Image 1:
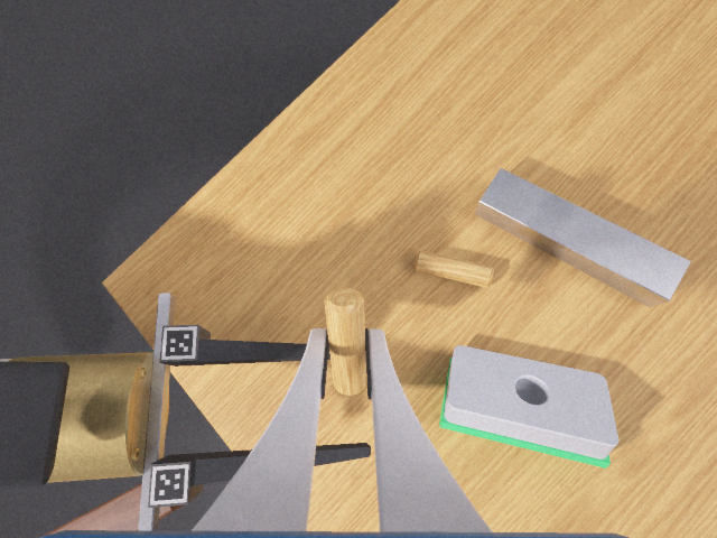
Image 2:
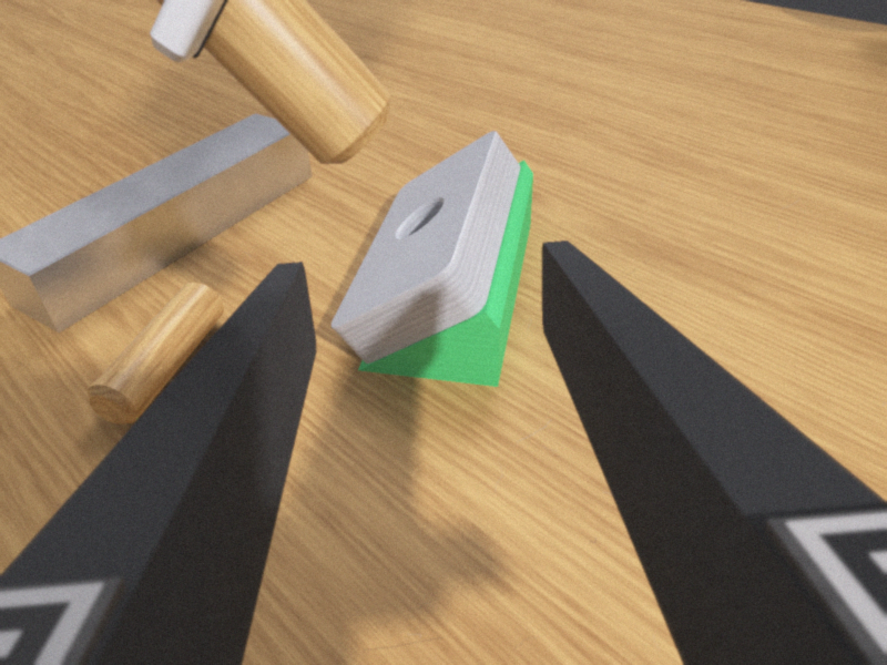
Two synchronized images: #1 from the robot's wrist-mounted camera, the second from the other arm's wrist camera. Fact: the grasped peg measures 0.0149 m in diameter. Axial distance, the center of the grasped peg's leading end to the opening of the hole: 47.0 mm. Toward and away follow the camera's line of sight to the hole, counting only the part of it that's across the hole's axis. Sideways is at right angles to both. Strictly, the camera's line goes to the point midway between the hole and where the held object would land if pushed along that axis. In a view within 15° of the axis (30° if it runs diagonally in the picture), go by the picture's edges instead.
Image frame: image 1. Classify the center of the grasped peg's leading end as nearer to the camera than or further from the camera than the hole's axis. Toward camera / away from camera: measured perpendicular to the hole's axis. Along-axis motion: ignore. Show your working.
Image 1: tip at (350, 384), hole at (531, 389)
Image 2: tip at (363, 138), hole at (419, 217)
Let g be the gap along the axis, d the offset away from image 1's camera, and s the offset to the right in image 1
s ≈ -85.1 mm
In image 1 it looks -35.3 mm out along the axis: 0.62 g + 0.76 d + 0.2 s = -35.3
In image 2 it looks 14.6 mm out along the axis: 0.96 g + 0.17 d + 0.23 s = 14.6
Solving: g = 46.6 mm, d = -62.1 mm
Answer: nearer
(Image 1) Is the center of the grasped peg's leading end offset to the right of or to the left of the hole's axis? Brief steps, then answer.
Tip at (350, 384), hole at (531, 389)
Gap along the axis ≈ 47.0 mm
Pushed straight in, it lands at (351, 436)
Its miss has a component of 163.2 px to the left
Scale that way ≈ 1.92 px/mm
Offset = 163.2 / 1.92 = 85.0 mm
Answer: left
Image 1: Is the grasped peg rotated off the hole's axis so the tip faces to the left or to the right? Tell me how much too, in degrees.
right, 4 degrees
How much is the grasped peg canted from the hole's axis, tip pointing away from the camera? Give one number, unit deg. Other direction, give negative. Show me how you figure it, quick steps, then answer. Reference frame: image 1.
Tip at (350, 384)
50 mm back along its center line: (344, 298)
If it were straight, that would be at (348, 306)
The difference has a component of 6.6 px further from the camera
At about 2.08 px/mm, that's 6.6 / 2.08 = 3.2 mm
Its back end leans asin(3.2 / 50) = 4° that way, so its tip points nearer to the camera
Answer: -4
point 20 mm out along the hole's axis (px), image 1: (542, 368)
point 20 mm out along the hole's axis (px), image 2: (380, 169)
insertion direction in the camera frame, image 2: [0.59, 0.68, 0.43]
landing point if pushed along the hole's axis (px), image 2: (529, 346)
